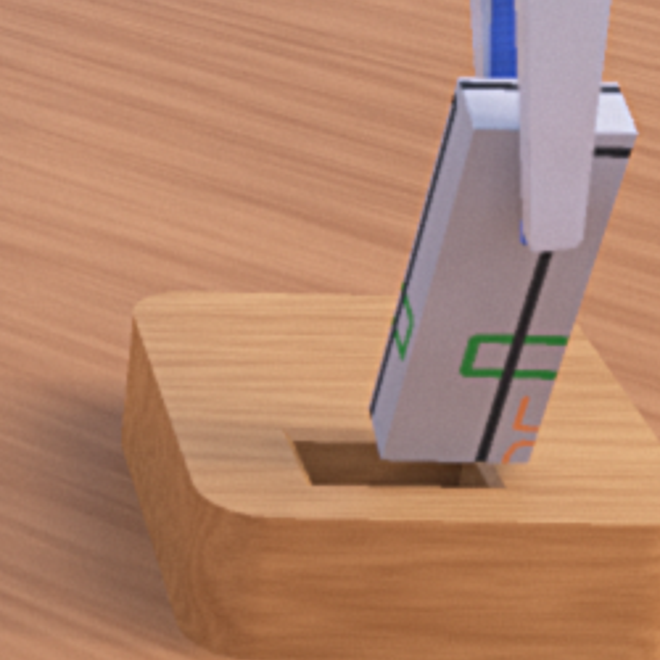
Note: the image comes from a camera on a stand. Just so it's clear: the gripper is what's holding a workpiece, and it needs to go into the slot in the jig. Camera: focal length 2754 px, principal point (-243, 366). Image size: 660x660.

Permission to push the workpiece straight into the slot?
No. Tilt the workpiece's tail end 6° to the left and 17° further from the camera, pivoting on its bottom. Move the workpiece 7.6 mm to the left and 2.3 mm nearer to the camera. Then push it straight in.
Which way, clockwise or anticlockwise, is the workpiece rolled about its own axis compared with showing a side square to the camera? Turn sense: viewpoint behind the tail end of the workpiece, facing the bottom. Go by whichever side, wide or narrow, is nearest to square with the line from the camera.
Anticlockwise
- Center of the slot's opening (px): (392, 457)
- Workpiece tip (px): (447, 436)
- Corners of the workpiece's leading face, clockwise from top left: (368, 408), (511, 412), (527, 464), (381, 460)
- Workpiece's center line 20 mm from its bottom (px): (476, 339)
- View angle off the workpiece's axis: 48°
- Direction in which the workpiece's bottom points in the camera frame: [-0.05, 0.73, 0.68]
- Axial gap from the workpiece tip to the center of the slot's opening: 3.8 mm
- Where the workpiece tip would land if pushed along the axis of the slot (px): (443, 458)
